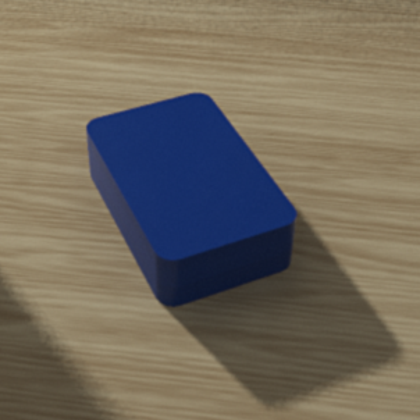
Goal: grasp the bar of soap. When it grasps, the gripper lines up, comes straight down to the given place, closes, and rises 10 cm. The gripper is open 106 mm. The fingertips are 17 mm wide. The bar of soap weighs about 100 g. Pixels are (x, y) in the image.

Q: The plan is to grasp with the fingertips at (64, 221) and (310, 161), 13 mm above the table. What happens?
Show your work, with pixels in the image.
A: Way in: clear.
The fingers overlap it by 13 mm from their tips.
Width at the pads: 57 mm
Once gripped, the pads press on it head-on.
Weight: about 100 g
Center of mass: (185, 191), 0 mm horizontally from the middle of where it's gripped
The pads can hold that.
Answer: It's held firmly, and lifts cleanly.
